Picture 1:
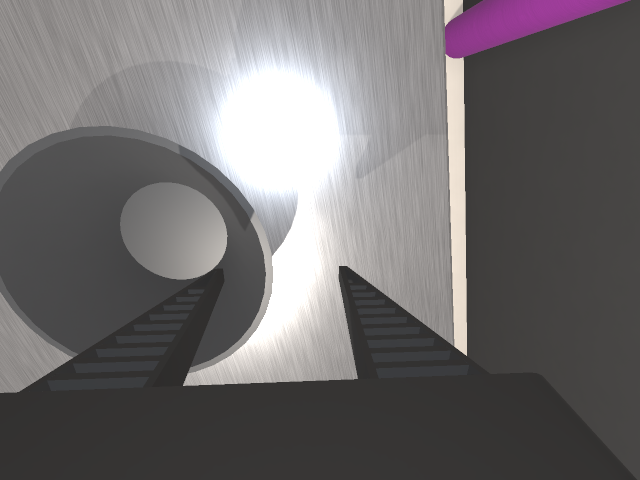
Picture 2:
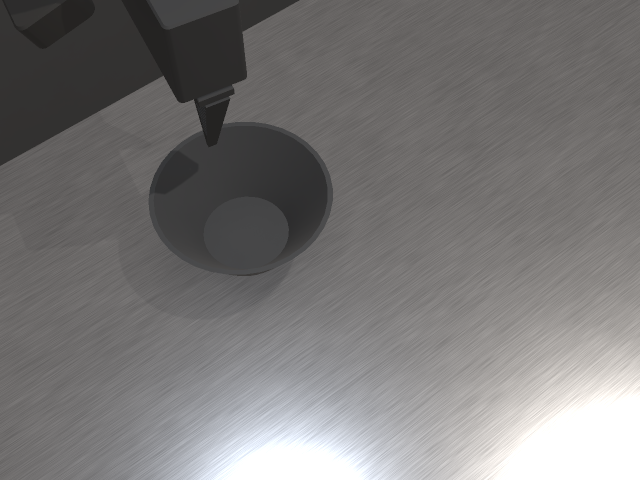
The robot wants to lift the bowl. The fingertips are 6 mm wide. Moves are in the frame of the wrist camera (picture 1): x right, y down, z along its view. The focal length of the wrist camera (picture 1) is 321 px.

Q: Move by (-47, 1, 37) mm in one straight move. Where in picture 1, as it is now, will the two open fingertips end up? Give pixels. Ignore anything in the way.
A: (156, 269) and (248, 267)

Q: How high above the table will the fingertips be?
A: 26 mm

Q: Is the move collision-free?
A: No.
